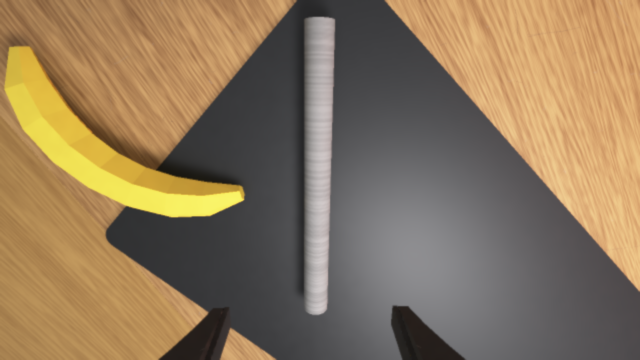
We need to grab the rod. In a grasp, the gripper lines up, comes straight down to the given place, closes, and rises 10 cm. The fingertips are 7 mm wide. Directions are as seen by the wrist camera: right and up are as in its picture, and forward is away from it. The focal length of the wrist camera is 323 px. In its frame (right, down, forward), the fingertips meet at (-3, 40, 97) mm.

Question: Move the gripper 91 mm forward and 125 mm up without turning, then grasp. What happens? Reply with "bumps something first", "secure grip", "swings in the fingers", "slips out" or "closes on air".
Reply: secure grip
